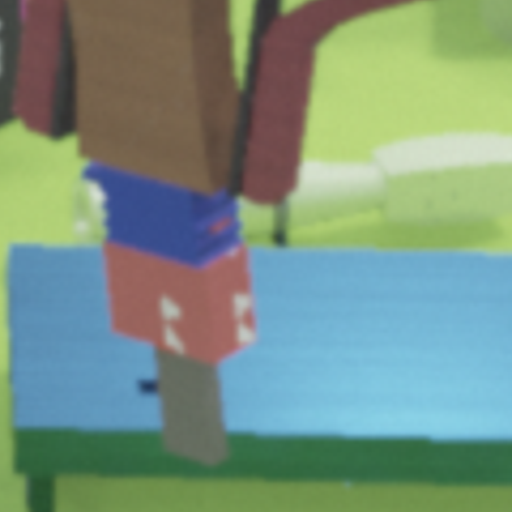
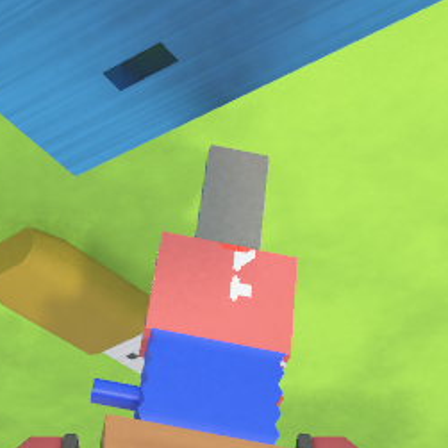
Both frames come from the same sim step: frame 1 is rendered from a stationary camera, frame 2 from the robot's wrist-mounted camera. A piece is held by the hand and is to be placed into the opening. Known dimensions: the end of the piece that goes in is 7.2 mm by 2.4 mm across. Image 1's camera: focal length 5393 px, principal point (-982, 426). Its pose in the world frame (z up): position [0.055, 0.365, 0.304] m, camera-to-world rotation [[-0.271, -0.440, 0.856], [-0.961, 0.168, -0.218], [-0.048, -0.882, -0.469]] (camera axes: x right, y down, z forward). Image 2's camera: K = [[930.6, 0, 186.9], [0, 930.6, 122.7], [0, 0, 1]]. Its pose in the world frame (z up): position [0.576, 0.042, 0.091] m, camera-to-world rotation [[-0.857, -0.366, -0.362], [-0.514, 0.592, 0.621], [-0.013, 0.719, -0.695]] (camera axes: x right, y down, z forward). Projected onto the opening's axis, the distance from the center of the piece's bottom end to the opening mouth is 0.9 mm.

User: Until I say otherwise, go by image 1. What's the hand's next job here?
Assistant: Swing the piece's rear end 8° right, pivoting on its leading end. Turn it 44° counterclockwise, as seen from its rear end. Shift the piece 3 mm left and 17 mm to the far side. Then slide it straight in.
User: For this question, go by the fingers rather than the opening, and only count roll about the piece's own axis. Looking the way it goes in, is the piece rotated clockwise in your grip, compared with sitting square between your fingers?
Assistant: Yes
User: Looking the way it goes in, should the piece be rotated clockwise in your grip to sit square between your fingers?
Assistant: No
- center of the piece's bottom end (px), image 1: (196, 454)
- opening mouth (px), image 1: (174, 387)
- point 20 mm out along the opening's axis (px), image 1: (184, 229)
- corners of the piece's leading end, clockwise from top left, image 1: (164, 450), (178, 441), (228, 458), (214, 467)
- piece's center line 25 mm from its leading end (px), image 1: (175, 252)
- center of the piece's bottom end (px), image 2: (237, 155)
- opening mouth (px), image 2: (140, 67)
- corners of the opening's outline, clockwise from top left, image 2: (101, 73), (160, 41), (178, 61), (120, 91)
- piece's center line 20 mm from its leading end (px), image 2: (219, 302)
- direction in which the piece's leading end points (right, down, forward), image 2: [0.13, -0.76, 0.63]
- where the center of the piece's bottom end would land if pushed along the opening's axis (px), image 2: (237, 149)
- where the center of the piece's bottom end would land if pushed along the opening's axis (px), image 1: (195, 461)
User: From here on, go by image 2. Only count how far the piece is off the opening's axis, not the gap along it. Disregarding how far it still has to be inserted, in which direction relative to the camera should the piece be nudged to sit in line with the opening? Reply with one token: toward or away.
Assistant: toward
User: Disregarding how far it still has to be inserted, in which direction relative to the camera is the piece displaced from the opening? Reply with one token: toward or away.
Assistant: away
